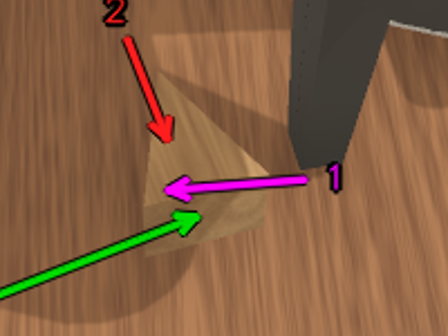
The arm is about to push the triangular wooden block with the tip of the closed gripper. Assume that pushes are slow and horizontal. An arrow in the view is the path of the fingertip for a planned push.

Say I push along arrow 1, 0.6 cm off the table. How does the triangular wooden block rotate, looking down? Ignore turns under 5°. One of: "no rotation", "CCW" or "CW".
CW
